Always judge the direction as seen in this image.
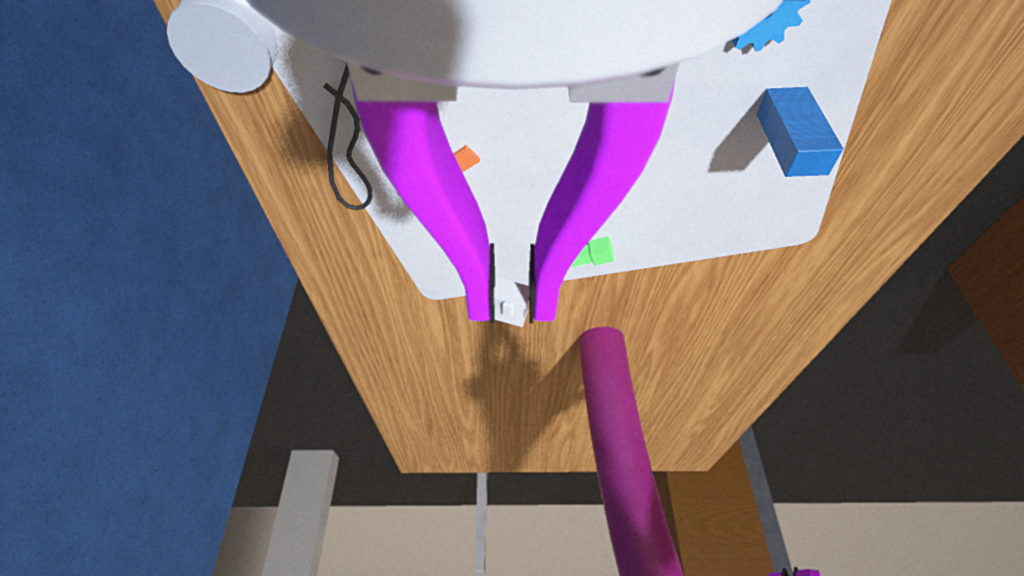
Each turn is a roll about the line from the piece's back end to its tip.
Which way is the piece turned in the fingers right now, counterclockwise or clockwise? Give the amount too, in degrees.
clockwise, 17 degrees
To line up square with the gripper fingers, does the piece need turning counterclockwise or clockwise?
counterclockwise
